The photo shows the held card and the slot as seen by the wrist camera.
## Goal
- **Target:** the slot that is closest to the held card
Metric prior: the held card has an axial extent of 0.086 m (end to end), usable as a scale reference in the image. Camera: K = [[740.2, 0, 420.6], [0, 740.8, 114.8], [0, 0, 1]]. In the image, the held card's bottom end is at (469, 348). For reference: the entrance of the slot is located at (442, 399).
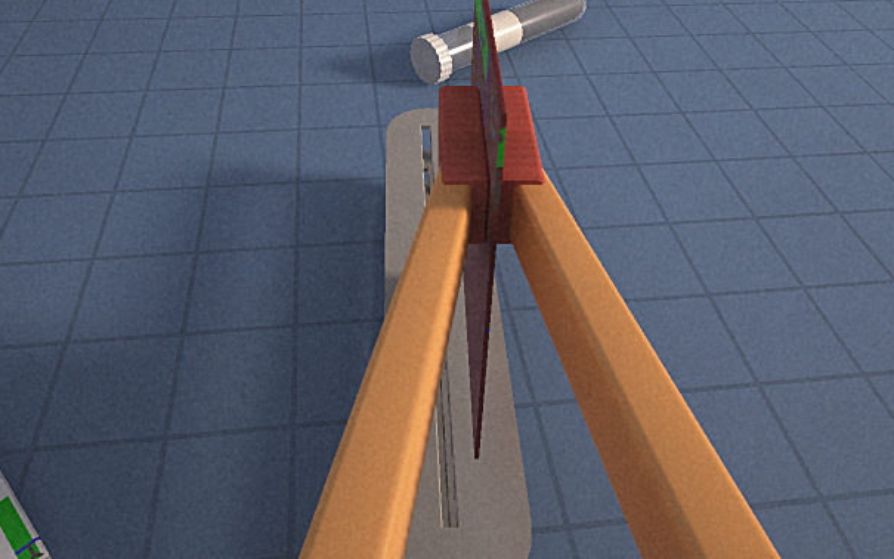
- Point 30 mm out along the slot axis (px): (449, 313)
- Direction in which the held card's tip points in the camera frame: [0.00, 0.82, 0.58]
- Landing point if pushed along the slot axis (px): (467, 366)
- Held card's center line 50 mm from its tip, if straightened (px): (488, 186)
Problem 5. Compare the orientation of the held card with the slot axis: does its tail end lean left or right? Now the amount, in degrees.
Left, 2°
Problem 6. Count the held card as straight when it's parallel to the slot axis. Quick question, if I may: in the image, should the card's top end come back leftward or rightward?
It should come back 2° rightward.
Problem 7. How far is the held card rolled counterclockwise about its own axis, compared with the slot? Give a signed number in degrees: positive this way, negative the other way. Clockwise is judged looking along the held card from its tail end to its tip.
-2
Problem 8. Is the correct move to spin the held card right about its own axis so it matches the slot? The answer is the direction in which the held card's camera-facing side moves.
Yes
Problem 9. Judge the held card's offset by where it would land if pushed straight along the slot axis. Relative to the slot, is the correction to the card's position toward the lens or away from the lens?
Toward the lens
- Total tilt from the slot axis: 2°
